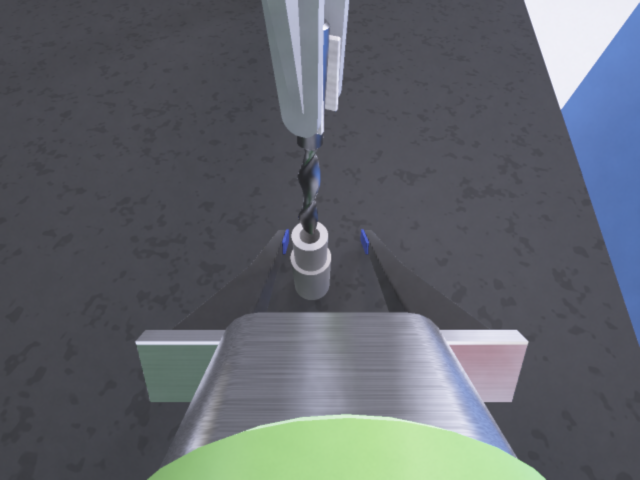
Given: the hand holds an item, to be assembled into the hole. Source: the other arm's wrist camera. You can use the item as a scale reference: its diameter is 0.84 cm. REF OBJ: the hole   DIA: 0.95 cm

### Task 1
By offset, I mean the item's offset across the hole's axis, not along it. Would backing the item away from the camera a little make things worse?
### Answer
No
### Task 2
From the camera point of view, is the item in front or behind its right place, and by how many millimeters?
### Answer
In front, 1.9 mm
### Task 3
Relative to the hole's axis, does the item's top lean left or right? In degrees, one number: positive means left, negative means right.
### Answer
-3.0
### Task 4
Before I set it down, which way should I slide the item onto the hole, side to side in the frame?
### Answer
Right
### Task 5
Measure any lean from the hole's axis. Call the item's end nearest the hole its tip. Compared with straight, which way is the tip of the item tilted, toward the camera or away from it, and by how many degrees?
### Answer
Toward the camera, 5.3°
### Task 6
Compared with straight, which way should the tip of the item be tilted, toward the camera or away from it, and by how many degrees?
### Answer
Away from the camera, 5.3°
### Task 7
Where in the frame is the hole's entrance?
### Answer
[309, 235]
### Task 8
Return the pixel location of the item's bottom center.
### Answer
[307, 227]
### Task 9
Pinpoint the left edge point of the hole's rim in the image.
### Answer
[299, 235]
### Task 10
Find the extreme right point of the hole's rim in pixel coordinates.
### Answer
[320, 234]
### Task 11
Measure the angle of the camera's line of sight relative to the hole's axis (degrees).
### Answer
34.2°
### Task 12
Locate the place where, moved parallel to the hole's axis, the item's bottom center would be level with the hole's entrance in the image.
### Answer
[308, 238]
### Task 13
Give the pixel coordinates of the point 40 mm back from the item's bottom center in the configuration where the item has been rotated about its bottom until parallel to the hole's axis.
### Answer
[303, 154]
